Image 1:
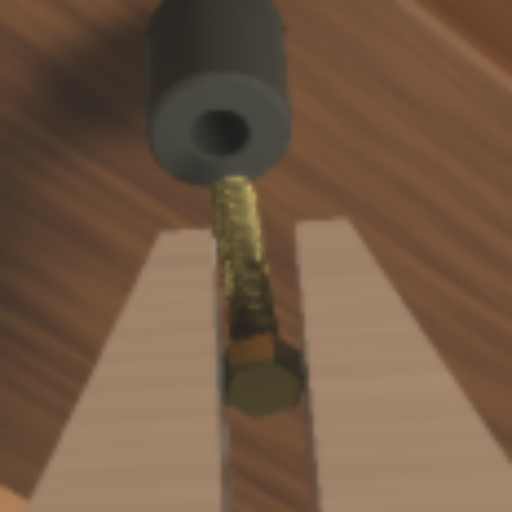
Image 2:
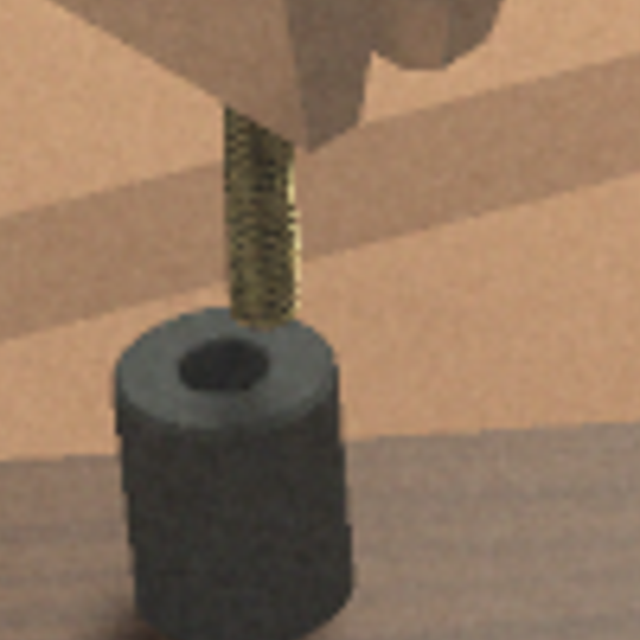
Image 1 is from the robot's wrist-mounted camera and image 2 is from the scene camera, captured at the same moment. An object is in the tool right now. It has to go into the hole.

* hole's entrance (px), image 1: (219, 135)
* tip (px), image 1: (230, 192)
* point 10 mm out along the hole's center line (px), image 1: (223, 230)
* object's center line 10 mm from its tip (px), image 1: (247, 291)
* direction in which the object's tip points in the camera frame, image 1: [0.00, -0.68, 0.73]
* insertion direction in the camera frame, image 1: [0.07, -0.69, 0.72]
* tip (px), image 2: (263, 312)
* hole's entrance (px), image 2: (223, 365)
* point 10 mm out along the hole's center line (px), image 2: (204, 168)
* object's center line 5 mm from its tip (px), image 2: (260, 209)
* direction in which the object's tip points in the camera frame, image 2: [0.02, 0.80, 0.60]
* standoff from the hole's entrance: 3.4 mm
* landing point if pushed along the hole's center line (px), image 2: (269, 378)
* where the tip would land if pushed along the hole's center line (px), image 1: (228, 160)

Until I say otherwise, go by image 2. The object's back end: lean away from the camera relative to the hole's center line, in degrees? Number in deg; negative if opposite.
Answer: +3

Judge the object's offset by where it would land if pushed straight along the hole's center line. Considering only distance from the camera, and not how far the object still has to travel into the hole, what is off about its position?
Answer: It is too close to the camera

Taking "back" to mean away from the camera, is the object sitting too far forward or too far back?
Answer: too far forward

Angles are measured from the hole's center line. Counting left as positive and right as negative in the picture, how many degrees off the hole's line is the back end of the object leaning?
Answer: -3°

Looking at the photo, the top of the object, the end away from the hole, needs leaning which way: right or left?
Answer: left

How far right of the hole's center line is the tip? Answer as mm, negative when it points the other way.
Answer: +1.9
